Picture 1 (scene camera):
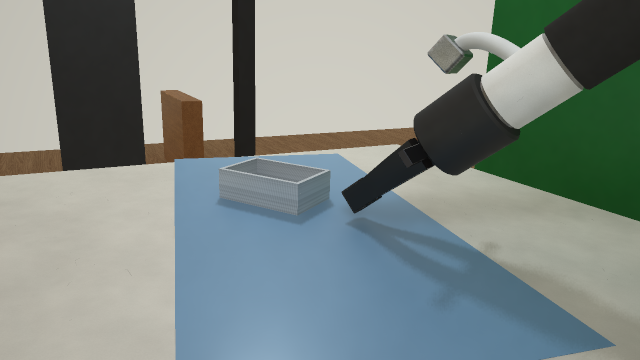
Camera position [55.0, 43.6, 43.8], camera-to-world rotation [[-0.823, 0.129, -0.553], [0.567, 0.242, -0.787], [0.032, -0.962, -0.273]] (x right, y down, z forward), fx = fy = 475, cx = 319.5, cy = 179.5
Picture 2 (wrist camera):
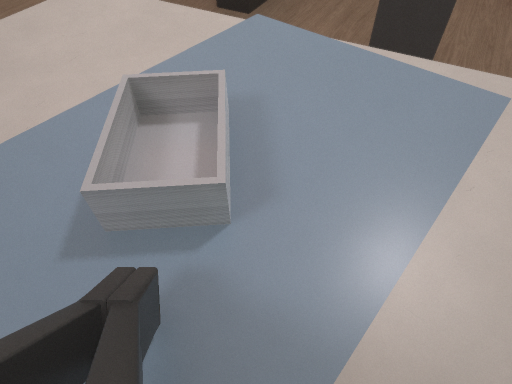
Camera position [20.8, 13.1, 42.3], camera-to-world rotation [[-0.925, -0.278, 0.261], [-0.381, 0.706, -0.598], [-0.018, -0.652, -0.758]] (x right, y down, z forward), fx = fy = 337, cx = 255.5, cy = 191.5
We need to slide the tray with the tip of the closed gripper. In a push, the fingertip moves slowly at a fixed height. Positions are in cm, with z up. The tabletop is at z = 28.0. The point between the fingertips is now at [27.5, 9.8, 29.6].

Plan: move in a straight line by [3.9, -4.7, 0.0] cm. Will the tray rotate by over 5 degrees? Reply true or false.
true

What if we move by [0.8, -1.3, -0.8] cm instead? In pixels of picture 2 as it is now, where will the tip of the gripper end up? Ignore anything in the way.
[146, 272]
